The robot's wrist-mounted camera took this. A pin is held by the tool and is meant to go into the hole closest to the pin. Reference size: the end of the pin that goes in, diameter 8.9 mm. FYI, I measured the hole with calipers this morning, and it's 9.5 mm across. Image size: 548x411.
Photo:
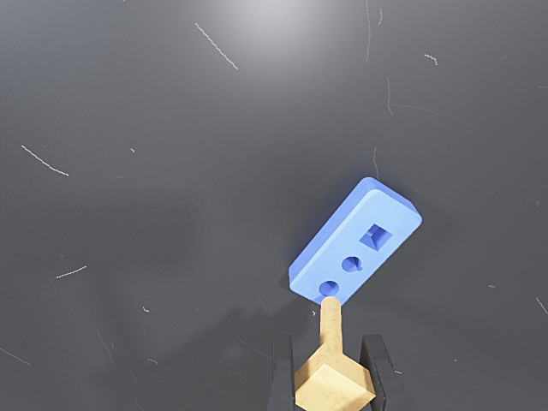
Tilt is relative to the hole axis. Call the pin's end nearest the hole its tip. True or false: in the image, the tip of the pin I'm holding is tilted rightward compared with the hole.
True
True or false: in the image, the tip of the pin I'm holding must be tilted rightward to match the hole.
False
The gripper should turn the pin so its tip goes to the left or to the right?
So the tip goes to the left.
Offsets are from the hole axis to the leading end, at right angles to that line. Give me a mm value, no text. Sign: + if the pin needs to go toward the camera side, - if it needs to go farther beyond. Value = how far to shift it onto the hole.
4
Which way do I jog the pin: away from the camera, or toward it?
toward
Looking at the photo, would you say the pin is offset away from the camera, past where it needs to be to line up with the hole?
Yes
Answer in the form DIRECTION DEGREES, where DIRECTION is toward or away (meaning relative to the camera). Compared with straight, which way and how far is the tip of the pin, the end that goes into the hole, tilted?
away 9
